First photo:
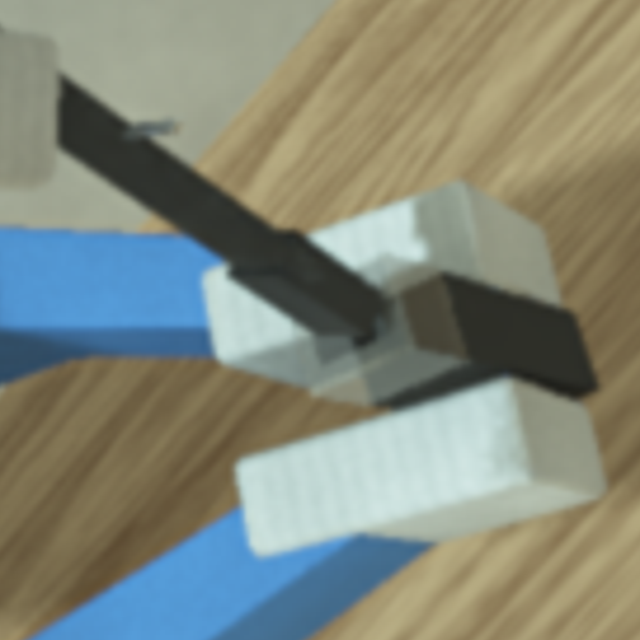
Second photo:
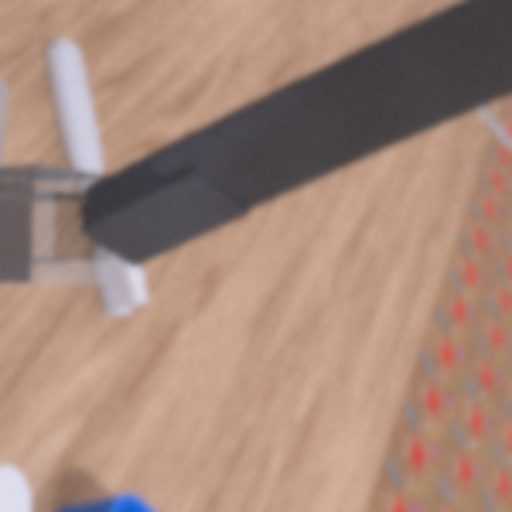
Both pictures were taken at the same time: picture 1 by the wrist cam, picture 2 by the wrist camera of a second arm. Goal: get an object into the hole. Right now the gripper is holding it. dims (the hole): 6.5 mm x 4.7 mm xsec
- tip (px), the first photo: [351, 315]
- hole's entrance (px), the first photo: [346, 324]
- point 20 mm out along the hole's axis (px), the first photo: [184, 283]
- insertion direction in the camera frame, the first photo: [0.44, 0.24, 0.87]
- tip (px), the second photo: [108, 228]
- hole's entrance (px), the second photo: [83, 227]
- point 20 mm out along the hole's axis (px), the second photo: [334, 222]
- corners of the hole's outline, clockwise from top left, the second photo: [55, 190], [111, 198], [109, 261], [53, 258]
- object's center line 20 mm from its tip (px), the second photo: [340, 115]
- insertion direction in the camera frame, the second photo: [-0.92, -0.04, 0.40]
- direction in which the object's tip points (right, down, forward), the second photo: [-0.85, 0.31, 0.42]
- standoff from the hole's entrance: 1 mm
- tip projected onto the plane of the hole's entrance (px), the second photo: [94, 228]
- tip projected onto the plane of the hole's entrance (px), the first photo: [360, 317]
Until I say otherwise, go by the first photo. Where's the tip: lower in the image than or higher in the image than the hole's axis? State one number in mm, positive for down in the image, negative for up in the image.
-1
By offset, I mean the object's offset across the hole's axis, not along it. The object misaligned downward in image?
No
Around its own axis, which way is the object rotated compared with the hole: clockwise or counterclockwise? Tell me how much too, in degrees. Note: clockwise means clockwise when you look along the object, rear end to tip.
27° clockwise
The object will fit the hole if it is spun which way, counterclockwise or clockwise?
counterclockwise
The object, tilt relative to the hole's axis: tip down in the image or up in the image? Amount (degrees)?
15° down
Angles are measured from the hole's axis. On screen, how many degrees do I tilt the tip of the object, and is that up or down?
15°, up
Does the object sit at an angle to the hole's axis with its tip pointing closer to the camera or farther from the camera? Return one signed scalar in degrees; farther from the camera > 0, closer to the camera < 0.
-14
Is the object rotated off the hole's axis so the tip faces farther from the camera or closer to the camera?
closer
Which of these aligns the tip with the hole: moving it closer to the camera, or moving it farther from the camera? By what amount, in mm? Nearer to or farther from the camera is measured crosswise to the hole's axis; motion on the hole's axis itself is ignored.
1 mm farther
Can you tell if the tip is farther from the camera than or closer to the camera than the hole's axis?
closer
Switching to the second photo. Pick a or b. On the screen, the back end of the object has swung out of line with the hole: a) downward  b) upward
b
